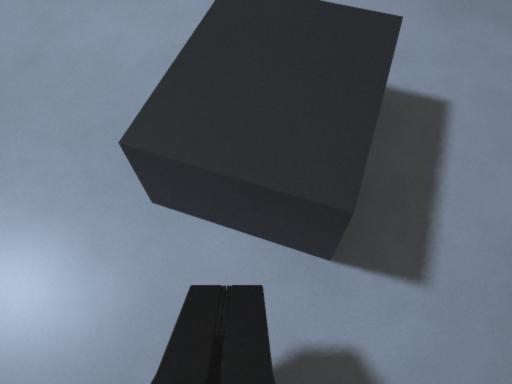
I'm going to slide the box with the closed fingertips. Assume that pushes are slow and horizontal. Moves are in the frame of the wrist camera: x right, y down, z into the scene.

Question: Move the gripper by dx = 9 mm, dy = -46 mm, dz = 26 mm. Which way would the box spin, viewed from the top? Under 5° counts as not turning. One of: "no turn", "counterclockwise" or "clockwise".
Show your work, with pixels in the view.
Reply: The push goes from [228, 317] to [259, 168].
In the view, it goes mostly up.
The center of mass is at [275, 111]. Projected to the push's height, it's at [275, 93].
The push's line passes through the center of mass.
Pushing up, through the center of mass, slides it with almost no turn.
Answer: no turn
